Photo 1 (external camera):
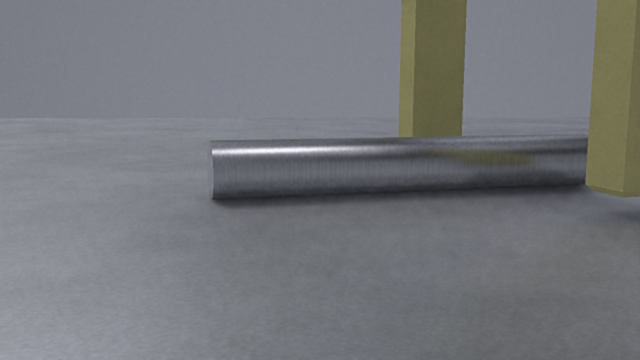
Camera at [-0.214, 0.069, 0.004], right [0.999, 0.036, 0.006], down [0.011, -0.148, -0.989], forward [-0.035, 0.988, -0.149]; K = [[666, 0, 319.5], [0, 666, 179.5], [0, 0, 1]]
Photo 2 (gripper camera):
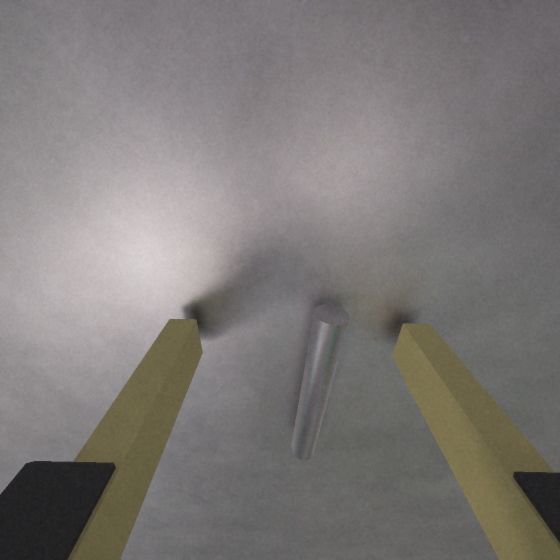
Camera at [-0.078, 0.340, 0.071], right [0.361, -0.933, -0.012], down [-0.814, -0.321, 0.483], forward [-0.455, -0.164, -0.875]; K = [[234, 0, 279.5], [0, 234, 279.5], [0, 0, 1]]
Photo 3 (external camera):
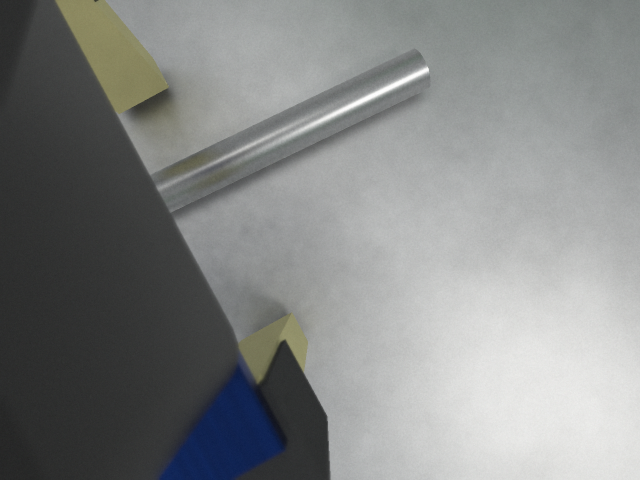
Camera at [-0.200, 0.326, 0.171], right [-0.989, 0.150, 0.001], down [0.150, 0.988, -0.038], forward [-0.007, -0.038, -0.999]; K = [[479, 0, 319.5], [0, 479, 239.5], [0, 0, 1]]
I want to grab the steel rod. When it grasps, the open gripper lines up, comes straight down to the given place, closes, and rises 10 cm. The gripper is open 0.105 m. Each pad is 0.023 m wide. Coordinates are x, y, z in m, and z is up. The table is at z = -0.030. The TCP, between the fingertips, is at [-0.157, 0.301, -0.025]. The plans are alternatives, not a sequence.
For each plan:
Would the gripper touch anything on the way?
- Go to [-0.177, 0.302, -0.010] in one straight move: No
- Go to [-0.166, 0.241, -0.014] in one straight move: No
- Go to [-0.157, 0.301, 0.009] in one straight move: No
